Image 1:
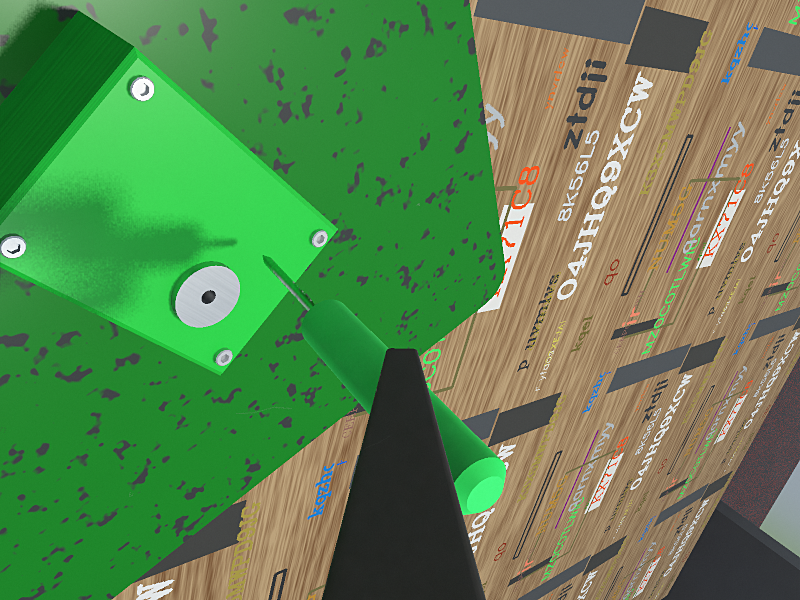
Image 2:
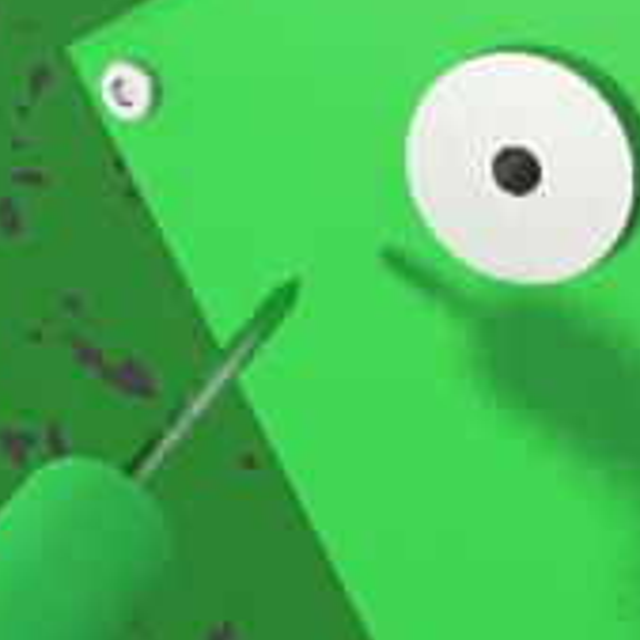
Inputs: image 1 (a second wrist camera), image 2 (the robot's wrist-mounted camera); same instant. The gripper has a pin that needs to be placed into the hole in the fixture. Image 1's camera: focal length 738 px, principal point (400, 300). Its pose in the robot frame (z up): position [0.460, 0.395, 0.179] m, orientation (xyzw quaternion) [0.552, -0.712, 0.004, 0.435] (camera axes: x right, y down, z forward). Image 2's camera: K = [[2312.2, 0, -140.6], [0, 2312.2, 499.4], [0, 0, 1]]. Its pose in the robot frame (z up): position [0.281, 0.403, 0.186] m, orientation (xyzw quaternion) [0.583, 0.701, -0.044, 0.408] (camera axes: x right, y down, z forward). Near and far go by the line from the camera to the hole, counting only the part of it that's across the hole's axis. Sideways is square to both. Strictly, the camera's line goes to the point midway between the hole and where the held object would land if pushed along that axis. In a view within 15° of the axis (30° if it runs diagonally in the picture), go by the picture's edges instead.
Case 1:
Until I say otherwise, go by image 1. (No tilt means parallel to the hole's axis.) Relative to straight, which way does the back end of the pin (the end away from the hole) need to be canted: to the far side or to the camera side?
Far side
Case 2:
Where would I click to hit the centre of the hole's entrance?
(208, 297)
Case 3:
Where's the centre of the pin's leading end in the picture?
(262, 255)
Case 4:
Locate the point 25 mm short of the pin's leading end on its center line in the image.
(305, 301)
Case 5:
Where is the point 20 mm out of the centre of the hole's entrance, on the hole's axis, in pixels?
(248, 337)
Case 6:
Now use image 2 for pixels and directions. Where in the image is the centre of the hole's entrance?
(516, 170)
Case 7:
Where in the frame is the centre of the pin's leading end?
(299, 278)
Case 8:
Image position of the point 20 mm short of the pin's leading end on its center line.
(190, 411)
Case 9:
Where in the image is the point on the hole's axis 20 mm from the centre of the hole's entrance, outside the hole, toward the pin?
(385, 267)
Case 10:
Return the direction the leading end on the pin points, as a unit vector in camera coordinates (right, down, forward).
[0.51, -0.53, 0.68]
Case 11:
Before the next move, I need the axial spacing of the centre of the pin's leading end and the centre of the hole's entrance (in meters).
0.0064
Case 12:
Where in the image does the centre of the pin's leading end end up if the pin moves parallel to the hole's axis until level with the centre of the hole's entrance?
(339, 249)
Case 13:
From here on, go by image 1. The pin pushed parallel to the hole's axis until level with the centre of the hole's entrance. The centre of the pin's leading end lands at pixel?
(249, 244)
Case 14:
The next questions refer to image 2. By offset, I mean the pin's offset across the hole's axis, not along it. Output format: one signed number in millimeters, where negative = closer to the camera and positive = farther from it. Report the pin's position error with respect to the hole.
16.4
